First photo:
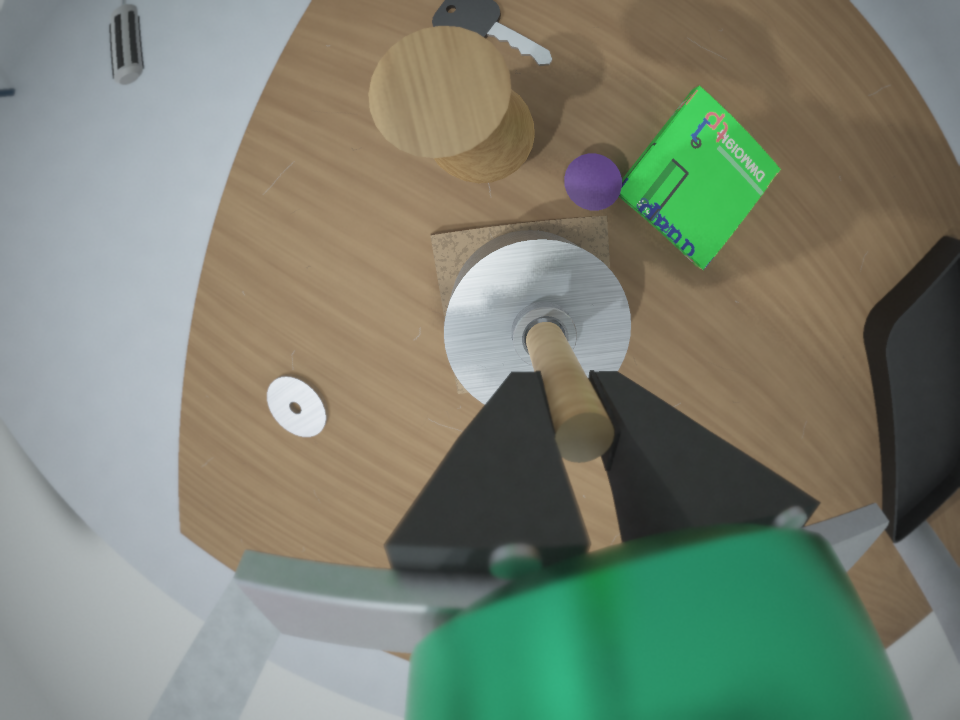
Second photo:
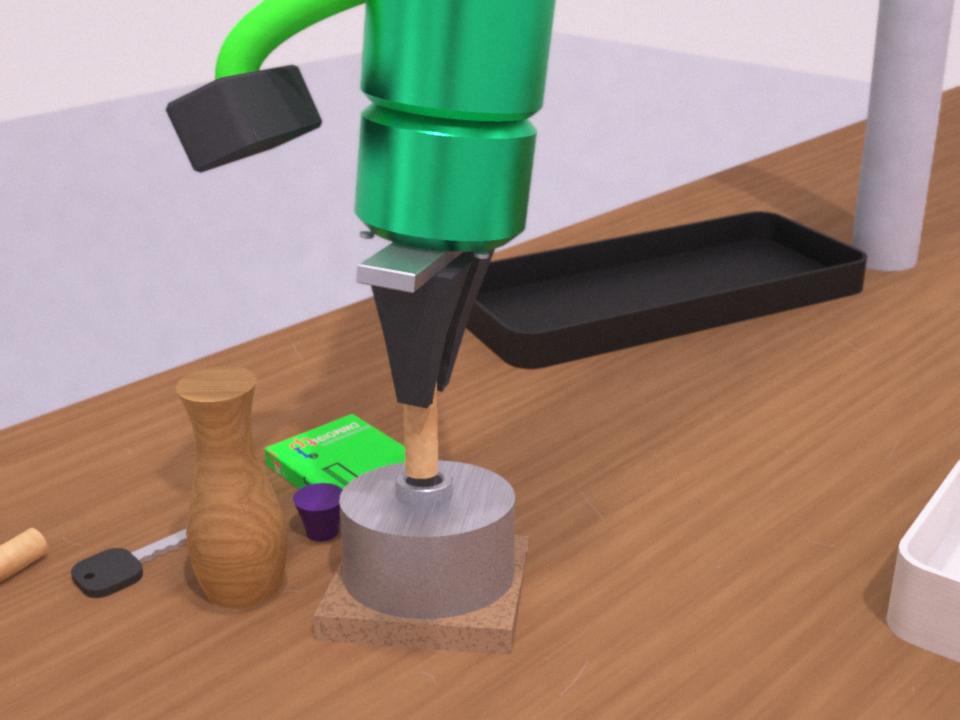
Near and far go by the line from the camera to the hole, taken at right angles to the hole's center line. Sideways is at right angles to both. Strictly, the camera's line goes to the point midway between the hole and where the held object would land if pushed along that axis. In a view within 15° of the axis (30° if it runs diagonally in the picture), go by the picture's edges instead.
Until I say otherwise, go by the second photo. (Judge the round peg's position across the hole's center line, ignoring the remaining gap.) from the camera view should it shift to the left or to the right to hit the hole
to the right
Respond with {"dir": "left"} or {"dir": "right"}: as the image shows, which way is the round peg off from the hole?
{"dir": "left"}
